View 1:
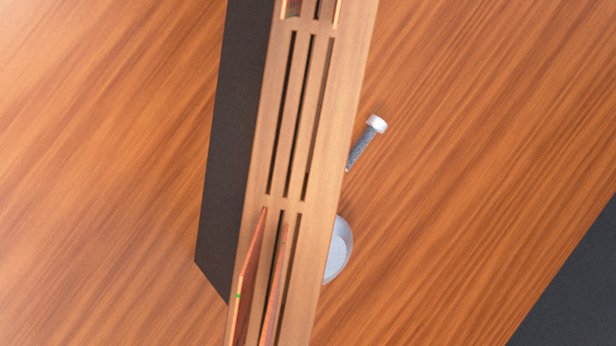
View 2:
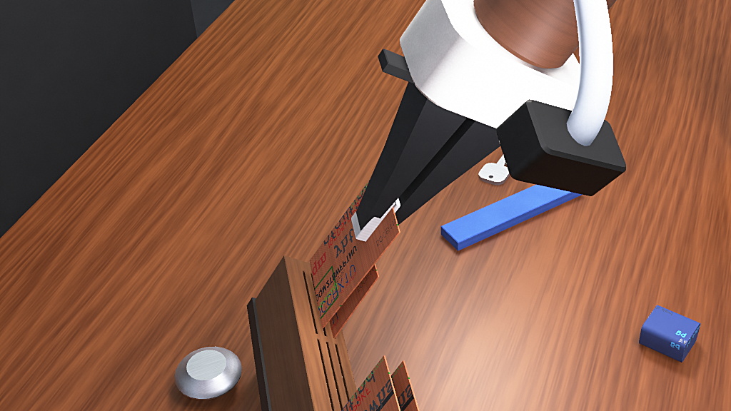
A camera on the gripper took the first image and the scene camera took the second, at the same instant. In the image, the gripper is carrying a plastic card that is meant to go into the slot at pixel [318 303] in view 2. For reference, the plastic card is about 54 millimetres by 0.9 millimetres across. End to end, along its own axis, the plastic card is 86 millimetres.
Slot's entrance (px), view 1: (270,281)
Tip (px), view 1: (277,297)
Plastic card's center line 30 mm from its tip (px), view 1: (269,338)
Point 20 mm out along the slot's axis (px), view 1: (263,310)
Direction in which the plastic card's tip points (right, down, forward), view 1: [0.02, -0.20, 0.98]
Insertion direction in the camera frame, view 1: [0.04, -0.29, 0.96]
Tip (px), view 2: (316,293)
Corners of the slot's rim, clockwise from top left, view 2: (311,274), (313,274), (326,334), (324,334)
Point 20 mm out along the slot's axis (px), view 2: (334,280)
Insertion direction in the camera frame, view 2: [-0.50, 0.73, 0.46]
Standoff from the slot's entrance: 4.3 mm
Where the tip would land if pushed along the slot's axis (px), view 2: (312,298)
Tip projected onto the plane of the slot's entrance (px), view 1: (278,291)
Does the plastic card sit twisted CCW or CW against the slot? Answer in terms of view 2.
It sits twisted 2° CCW.
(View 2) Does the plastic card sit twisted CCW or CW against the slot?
It sits twisted 2° CCW.
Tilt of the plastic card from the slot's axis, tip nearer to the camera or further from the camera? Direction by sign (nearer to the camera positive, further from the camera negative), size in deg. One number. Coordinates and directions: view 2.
-5
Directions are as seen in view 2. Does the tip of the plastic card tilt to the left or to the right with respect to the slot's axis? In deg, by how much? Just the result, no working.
Left, 3°
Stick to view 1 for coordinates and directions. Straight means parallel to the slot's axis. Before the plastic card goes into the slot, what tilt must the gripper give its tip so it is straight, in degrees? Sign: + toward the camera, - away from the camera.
+5°
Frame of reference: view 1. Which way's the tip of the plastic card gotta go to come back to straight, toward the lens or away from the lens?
Toward
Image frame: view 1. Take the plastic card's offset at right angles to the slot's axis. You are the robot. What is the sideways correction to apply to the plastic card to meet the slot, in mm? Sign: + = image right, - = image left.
-3.8 mm
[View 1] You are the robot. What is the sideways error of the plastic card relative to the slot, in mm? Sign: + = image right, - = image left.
+3.8 mm
